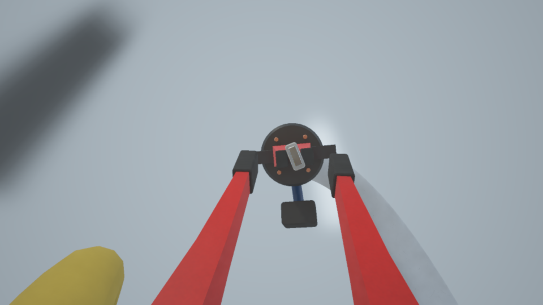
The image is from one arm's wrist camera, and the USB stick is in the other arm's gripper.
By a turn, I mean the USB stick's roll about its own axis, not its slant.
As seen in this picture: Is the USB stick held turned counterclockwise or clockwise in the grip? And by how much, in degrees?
16.6° counterclockwise
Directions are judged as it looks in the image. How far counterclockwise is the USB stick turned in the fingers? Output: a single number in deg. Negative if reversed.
+16.6
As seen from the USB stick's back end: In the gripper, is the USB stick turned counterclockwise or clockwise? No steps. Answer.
clockwise
